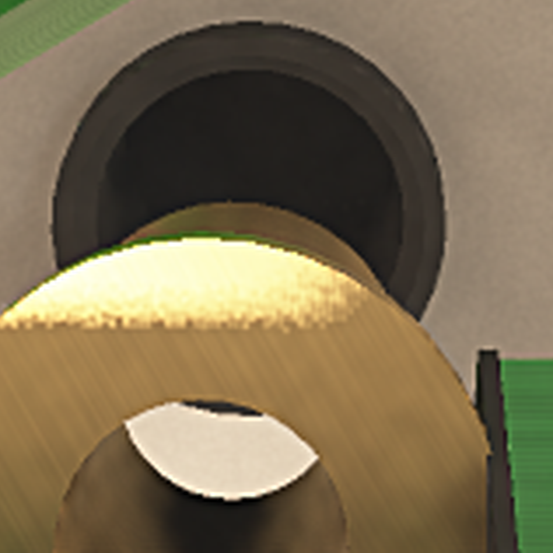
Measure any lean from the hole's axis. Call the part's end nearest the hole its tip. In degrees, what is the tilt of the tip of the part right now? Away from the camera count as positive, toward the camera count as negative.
+8°
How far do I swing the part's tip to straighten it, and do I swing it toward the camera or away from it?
8°, toward the camera
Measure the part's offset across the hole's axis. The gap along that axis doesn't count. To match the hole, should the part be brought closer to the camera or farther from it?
Closer
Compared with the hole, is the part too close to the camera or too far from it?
Too far
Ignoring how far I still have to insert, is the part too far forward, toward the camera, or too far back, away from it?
It's too far back.
